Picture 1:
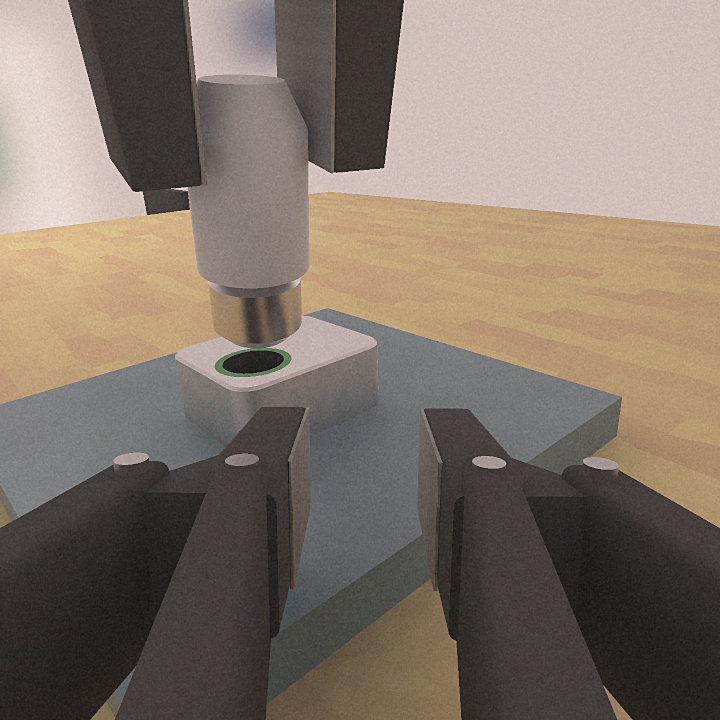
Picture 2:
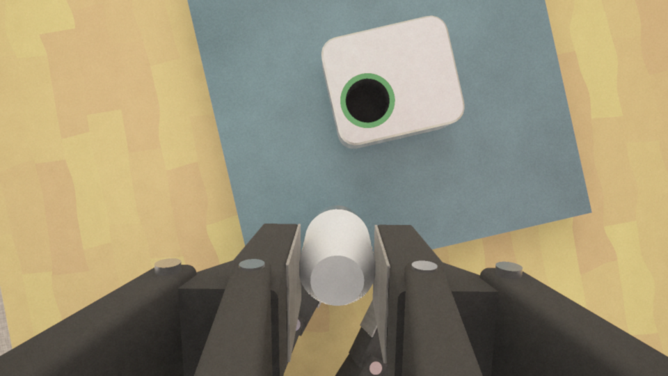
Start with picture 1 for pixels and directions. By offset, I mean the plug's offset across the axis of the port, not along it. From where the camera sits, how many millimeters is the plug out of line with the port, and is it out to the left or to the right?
2.0 mm, to the right
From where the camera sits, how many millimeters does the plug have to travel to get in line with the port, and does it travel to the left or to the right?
2.0 mm, to the left
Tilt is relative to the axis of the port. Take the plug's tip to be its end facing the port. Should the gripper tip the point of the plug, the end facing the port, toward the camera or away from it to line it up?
Toward the camera
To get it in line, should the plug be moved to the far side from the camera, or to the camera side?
To the far side from the camera, 49.1 mm.
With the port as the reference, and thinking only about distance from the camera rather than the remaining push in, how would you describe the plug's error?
Closer to the camera than the target
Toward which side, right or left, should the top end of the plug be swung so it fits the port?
left
